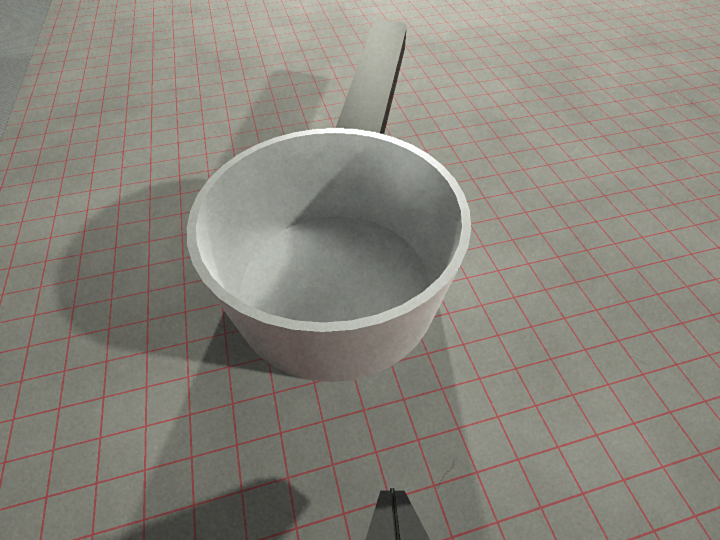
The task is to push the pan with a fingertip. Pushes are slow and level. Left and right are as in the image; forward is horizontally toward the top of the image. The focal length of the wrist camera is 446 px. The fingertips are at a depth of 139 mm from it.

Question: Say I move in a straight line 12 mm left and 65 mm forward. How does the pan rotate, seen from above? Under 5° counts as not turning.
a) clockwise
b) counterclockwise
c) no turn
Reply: c

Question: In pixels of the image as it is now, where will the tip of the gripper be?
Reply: (355, 320)

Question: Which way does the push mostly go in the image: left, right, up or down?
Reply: up

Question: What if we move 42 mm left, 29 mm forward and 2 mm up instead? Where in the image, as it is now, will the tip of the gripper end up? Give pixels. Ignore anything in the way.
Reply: (267, 407)
